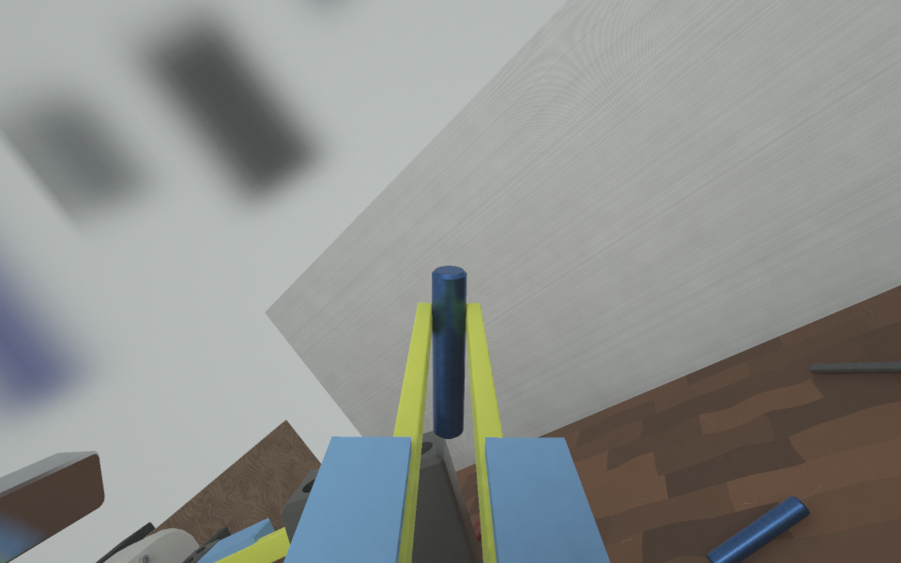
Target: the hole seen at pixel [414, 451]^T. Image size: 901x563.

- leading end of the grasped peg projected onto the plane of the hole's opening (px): (450, 436)
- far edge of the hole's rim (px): (413, 444)
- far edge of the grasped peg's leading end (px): (446, 422)
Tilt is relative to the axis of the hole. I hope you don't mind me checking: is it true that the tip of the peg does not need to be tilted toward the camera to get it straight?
No
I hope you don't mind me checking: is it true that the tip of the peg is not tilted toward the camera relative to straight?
Yes
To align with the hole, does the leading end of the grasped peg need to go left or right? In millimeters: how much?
15.2 mm left
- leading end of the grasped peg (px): (448, 430)
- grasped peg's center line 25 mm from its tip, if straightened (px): (429, 371)
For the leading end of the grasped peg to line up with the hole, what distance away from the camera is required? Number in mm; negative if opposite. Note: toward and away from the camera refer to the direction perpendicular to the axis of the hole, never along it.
-1.5
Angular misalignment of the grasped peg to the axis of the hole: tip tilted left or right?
left
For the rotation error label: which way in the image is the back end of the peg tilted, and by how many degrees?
Right, 13°
